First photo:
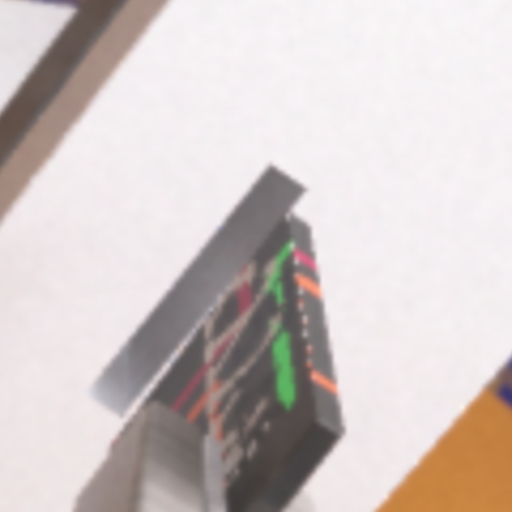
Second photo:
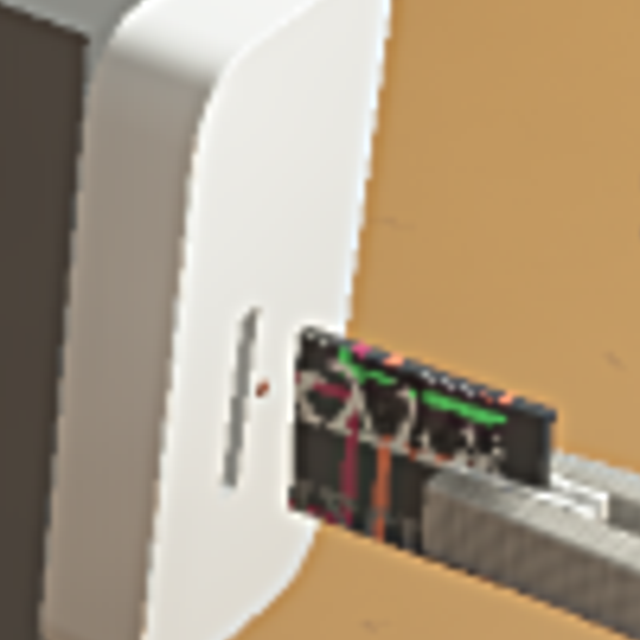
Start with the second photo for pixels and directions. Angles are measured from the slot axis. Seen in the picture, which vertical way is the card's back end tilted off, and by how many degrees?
Up, 3°

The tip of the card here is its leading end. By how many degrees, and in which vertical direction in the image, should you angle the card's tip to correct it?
3° up

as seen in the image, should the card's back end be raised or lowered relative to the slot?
it should be lowered.

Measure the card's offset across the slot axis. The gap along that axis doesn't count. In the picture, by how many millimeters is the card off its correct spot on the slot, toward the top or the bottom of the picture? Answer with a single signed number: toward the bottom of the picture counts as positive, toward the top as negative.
-1.3 mm

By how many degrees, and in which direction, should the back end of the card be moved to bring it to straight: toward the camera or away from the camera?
3°, away from the camera

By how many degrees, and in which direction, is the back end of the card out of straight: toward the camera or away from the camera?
3°, toward the camera
